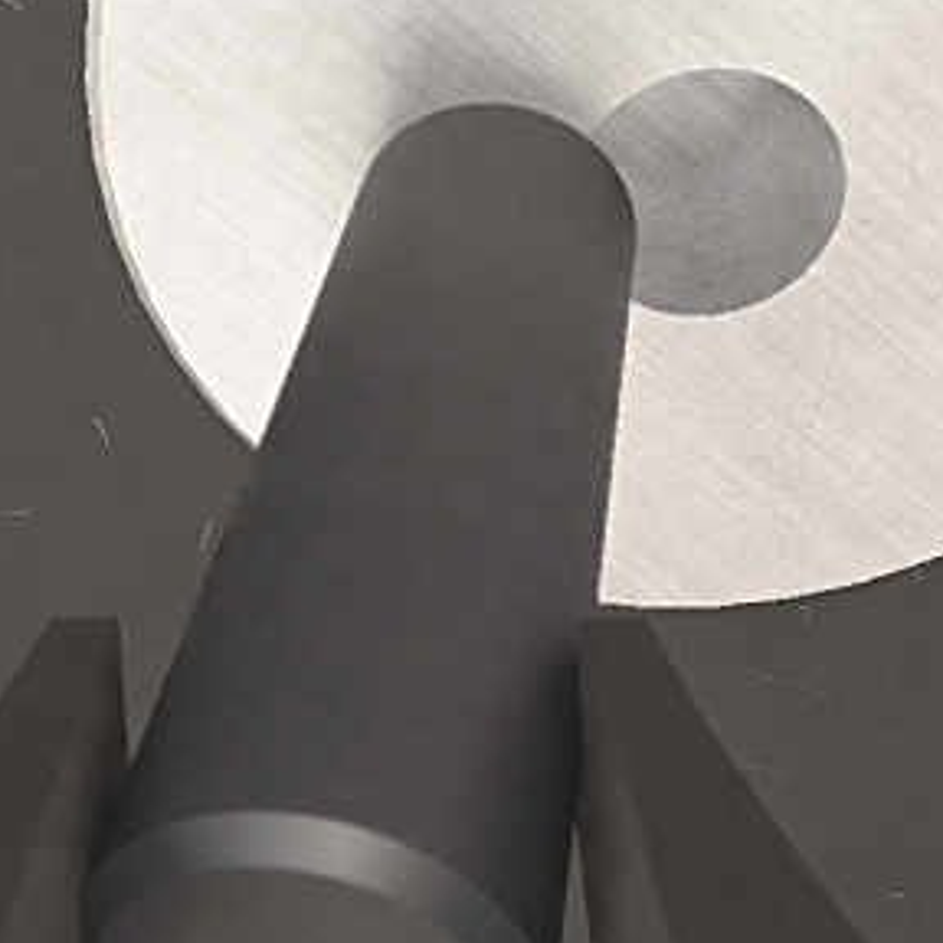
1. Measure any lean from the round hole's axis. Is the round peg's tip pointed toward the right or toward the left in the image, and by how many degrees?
Toward the right, 10°
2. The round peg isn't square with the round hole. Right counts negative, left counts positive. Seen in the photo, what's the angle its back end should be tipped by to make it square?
-10°
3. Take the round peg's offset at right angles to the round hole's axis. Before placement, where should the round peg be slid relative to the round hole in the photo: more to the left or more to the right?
It should be slid more to the right.
